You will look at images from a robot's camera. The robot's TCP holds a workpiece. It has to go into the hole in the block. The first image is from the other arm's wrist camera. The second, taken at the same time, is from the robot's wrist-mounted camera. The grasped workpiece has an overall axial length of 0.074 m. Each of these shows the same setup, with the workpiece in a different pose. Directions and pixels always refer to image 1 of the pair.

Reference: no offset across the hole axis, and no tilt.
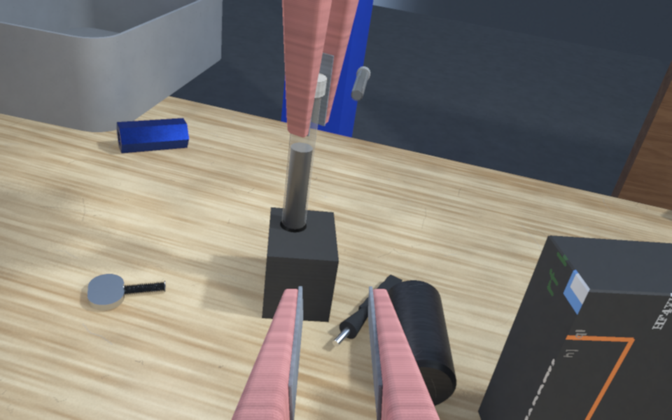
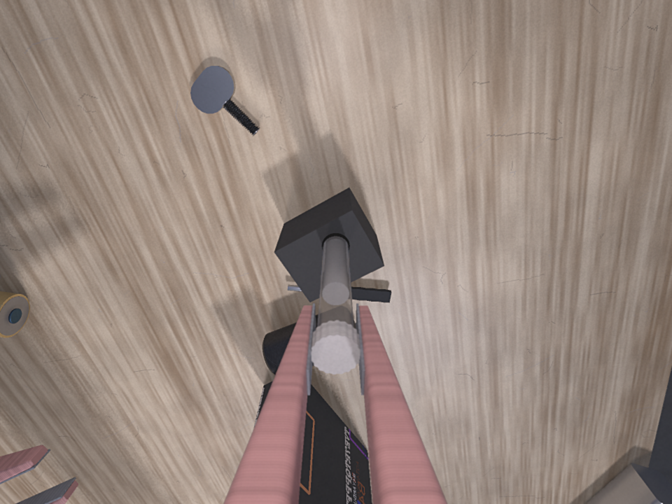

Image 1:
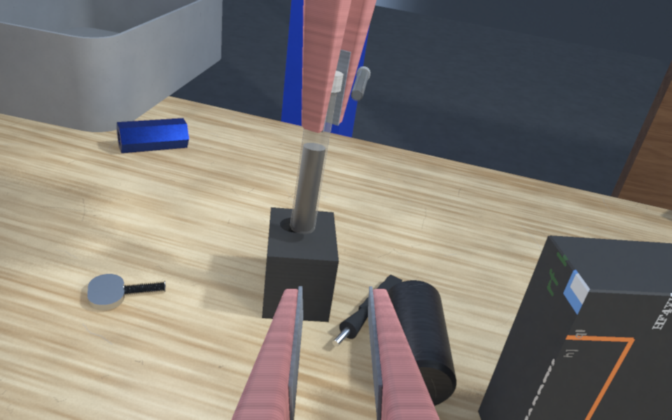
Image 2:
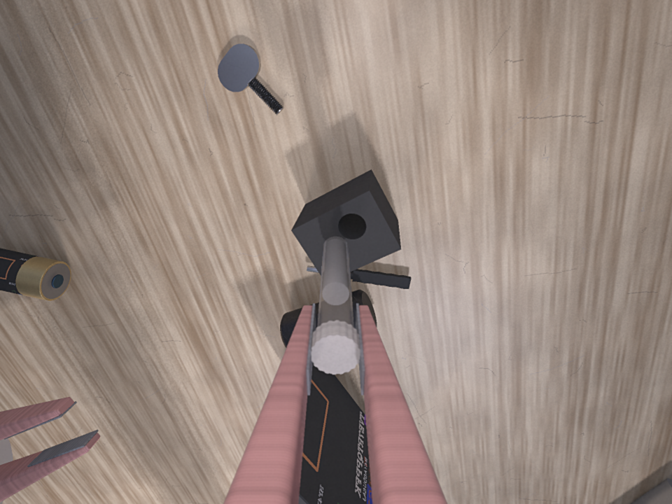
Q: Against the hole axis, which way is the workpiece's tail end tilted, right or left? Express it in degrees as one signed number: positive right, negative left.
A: 2

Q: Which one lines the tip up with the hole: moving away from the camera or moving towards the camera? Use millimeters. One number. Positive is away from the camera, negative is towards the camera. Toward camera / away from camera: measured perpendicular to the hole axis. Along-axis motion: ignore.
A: 10.1
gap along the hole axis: 5.2 mm

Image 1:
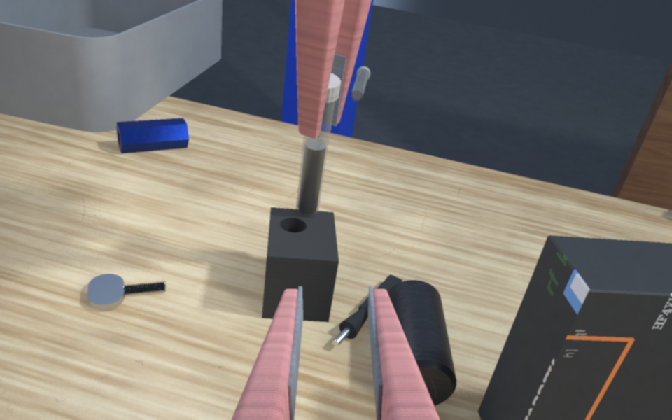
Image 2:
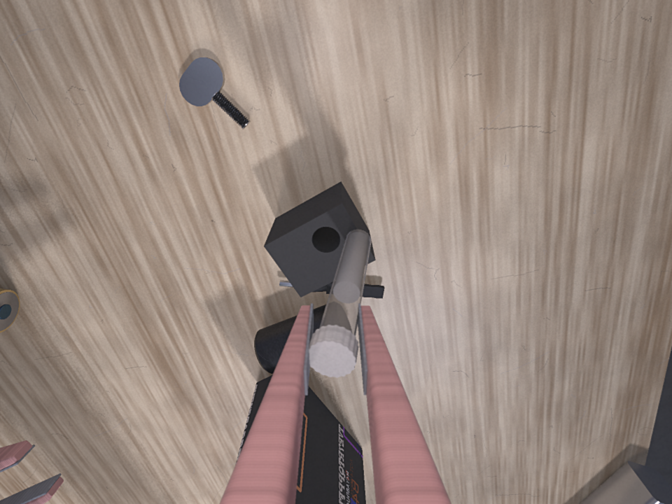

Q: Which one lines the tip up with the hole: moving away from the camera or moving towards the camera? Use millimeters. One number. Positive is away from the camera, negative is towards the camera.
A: -13.8
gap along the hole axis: 1.4 mm

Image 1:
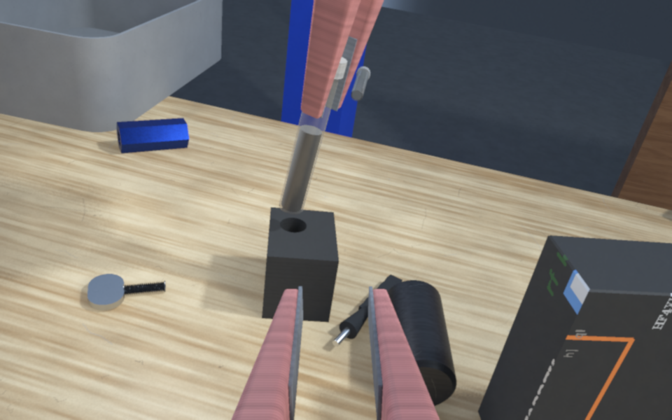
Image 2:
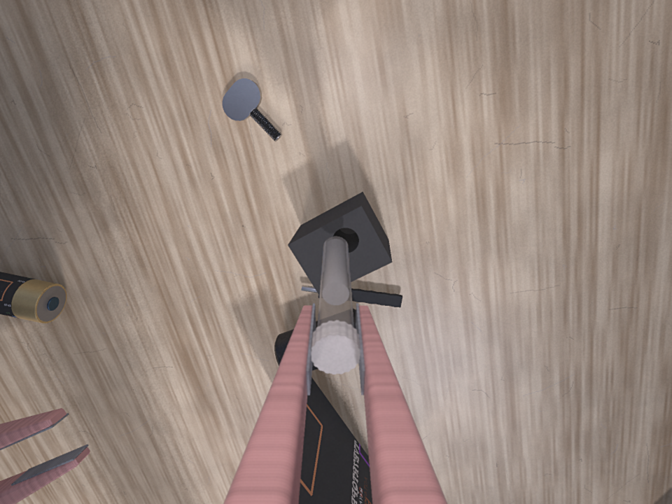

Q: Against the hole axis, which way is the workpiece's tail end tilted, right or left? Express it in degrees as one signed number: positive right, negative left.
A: 8

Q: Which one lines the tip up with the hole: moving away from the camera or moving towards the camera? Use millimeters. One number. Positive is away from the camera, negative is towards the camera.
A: 3.3
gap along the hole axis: 11.4 mm

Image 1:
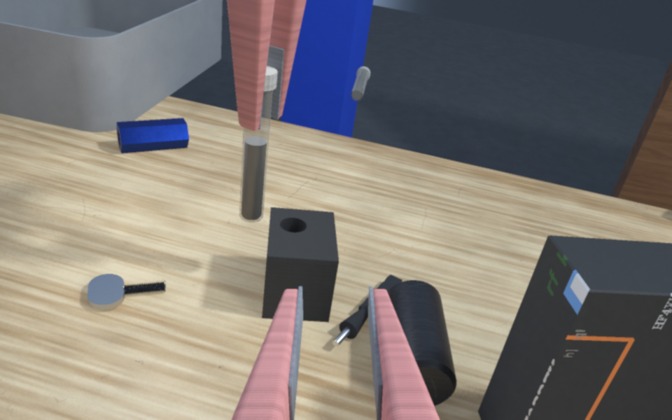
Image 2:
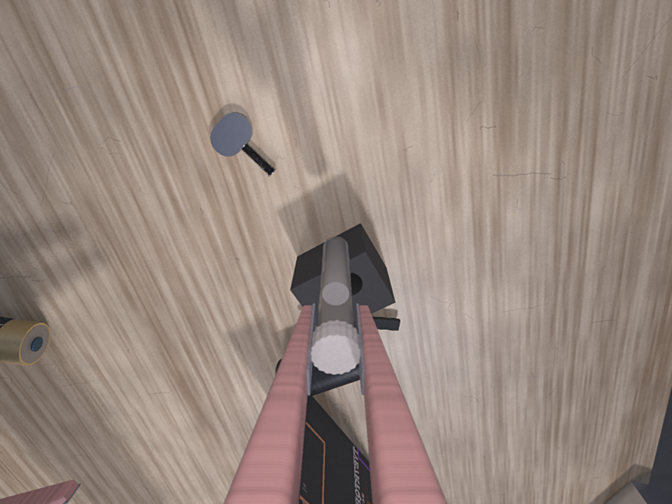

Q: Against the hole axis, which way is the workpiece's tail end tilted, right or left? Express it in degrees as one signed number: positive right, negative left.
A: 0

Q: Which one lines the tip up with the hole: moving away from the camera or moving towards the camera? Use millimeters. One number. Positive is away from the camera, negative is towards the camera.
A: -4.2
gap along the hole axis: 0.2 mm

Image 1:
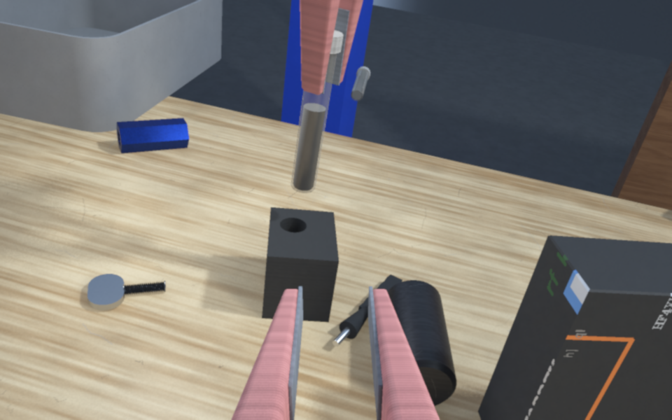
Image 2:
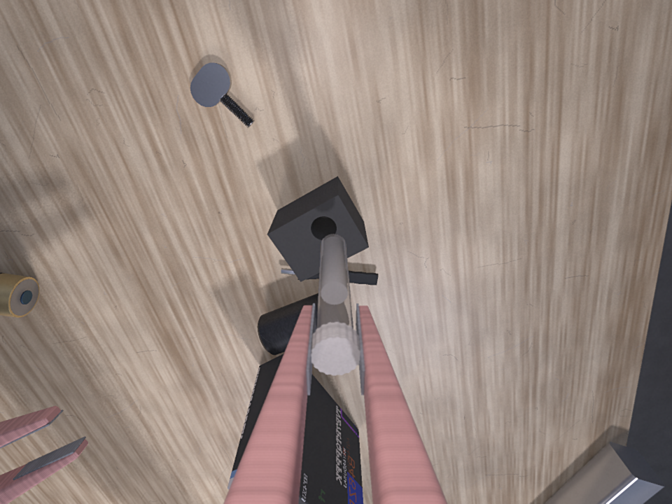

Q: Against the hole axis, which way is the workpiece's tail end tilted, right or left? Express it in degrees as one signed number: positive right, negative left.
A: 2

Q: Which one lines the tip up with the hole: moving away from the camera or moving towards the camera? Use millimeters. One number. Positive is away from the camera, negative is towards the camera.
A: -4.4
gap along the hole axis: 19.1 mm
